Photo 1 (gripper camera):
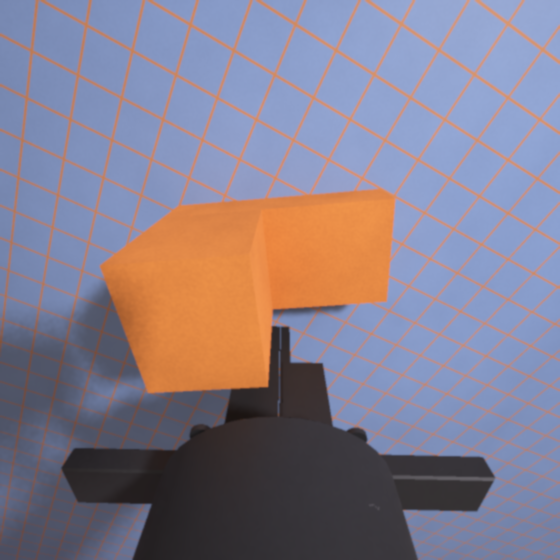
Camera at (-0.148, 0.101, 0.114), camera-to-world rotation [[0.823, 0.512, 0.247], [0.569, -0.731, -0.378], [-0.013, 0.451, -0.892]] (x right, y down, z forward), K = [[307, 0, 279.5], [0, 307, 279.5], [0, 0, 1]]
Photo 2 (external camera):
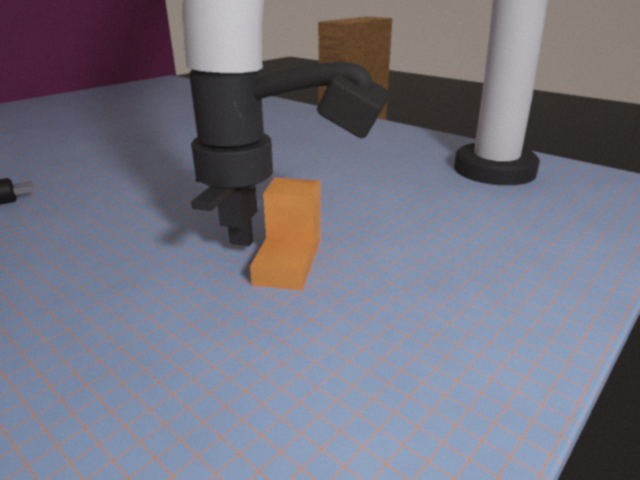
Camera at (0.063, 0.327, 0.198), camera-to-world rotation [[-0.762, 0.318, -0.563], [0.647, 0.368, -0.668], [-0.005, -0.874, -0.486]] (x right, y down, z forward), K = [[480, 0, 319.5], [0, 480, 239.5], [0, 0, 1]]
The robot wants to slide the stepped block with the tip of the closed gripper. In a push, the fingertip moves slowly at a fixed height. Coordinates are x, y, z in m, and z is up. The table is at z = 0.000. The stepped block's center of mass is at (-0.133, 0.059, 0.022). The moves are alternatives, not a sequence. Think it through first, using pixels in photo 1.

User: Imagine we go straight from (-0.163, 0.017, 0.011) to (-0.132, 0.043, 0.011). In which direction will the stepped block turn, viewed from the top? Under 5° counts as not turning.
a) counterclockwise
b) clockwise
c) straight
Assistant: Center of mass: (250, 270)
Path: (130, 298) to (232, 291)
Looking along the push, its line passes 0.013 m right of the center of mass.
Pushing on the right turns it counterclockwise.
Answer: a

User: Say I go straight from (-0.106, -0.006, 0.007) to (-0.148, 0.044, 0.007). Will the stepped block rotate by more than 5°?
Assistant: Center of mass: (250, 270)
Path: (227, 389) to (199, 263)
Looking along the push, its line passes 0.021 m left of the center of mass.
Pushing on the left turns it clockwise.
Answer: Yes.

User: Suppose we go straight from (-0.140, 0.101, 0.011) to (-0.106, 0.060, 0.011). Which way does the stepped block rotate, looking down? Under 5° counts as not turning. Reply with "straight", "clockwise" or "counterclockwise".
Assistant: Center of mass: (250, 270)
Path: (306, 140) to (312, 294)
Looking along the push, its line passes 0.021 m left of the center of mass.
Pushing on the left turns it clockwise.
Answer: clockwise

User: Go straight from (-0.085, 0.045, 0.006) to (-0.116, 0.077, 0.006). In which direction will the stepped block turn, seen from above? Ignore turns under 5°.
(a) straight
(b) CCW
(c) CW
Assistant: Center of mass: (250, 270)
Path: (330, 338) to (318, 240)
Looking along the push, its line passes 0.024 m right of the center of mass.
Pushing on the right turns it counterclockwise.
Answer: b

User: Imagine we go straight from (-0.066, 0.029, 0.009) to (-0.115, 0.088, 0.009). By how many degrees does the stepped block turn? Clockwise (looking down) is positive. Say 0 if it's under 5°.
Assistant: Center of mass: (250, 270)
Path: (340, 383) to (340, 221)
Looking along the push, its line passes 0.032 m right of the center of mass.
Pushing on the right turns it counterclockwise.
Answer: -42

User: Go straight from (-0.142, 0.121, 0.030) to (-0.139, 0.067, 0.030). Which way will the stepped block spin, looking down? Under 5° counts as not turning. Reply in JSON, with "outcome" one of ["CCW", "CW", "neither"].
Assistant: Center of mass: (250, 270)
Path: (356, 59) to (241, 251)
Looking along the push, its line passes 0.006 m right of the center of mass.
Pushing on the right turns it counterclockwise.
Answer: {"outcome": "CCW"}
